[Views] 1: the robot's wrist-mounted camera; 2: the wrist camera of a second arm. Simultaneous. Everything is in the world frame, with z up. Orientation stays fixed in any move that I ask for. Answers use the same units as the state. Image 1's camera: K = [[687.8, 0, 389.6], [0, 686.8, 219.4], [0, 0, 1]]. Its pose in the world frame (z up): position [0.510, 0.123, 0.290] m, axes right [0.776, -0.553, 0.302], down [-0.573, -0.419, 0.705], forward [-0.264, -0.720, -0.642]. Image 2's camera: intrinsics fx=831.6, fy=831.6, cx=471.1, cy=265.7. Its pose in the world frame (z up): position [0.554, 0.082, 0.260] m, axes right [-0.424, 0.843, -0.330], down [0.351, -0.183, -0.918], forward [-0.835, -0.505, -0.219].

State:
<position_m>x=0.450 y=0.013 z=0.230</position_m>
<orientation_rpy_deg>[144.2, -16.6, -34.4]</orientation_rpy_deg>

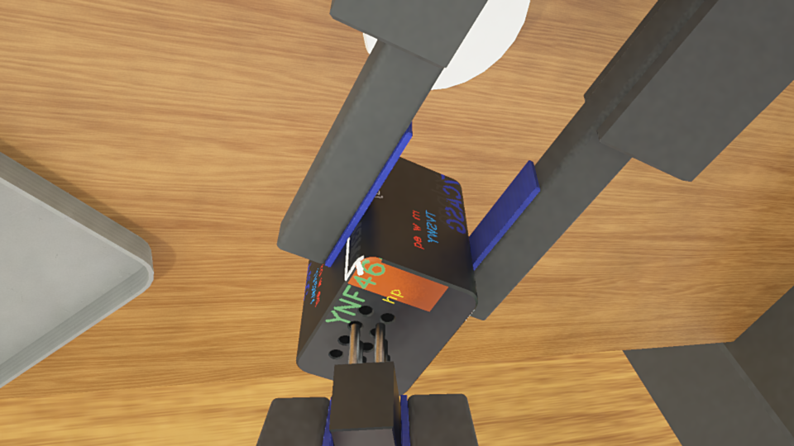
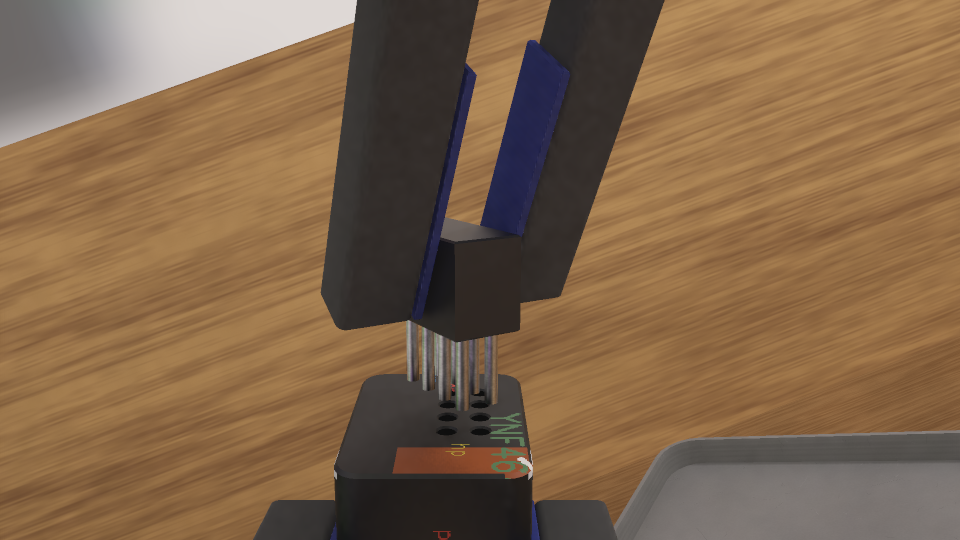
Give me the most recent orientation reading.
[144.2, -16.6, -34.4]

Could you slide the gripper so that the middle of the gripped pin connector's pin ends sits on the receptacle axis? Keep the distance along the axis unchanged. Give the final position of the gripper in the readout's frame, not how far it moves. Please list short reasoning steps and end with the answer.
Now at x=0.450 y=0.013 z=0.230
Move by x=-0.002 y=0.001 z=-0.001
x: 0.450 - 0.002 = 0.448
y: 0.013 + 0.001 = 0.014
z: 0.230 - 0.001 = 0.229
Answer: x=0.448 y=0.014 z=0.229
